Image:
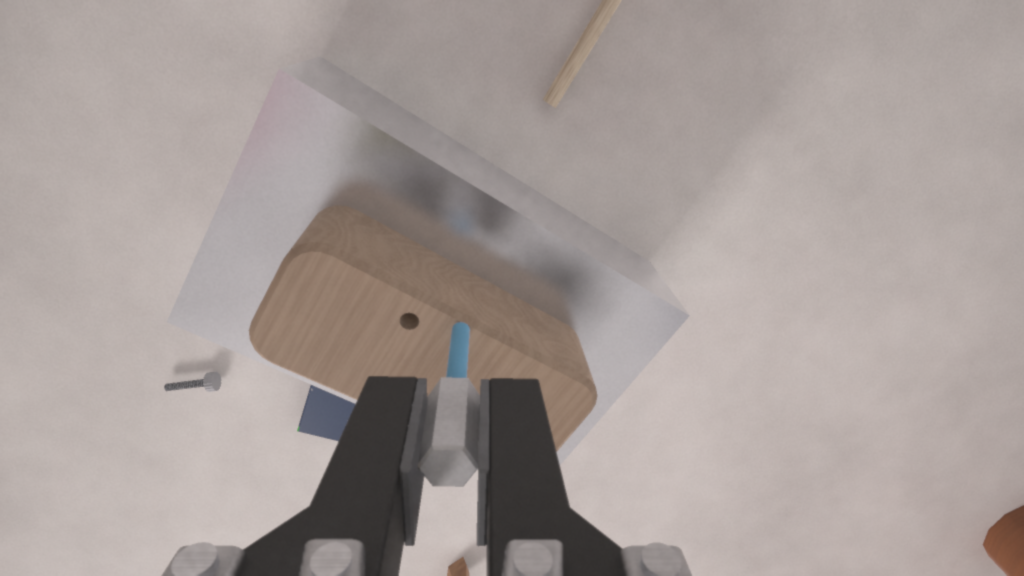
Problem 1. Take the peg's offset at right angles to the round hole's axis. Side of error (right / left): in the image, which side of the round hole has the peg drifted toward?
Right

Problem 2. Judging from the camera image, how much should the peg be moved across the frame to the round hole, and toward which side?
12 mm toward the left

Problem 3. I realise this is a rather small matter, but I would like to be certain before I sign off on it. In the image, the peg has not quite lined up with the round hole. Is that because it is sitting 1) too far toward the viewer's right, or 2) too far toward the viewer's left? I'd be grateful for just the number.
1

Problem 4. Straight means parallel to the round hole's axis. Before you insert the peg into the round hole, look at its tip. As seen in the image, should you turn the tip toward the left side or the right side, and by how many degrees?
The left side, 2 degrees

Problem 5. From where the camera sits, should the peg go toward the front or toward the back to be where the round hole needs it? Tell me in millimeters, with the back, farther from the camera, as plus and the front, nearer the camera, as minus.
-1 mm
